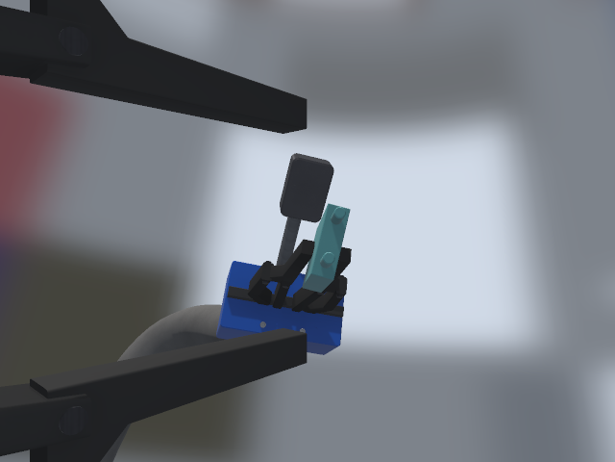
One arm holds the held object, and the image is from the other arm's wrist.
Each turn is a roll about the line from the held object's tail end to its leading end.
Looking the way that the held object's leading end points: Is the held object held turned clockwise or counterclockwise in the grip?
counterclockwise
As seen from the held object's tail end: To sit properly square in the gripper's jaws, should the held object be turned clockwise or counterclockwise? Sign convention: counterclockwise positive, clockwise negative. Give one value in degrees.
-5
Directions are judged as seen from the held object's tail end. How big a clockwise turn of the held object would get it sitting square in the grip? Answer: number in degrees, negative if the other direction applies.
+5
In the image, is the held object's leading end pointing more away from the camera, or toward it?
toward
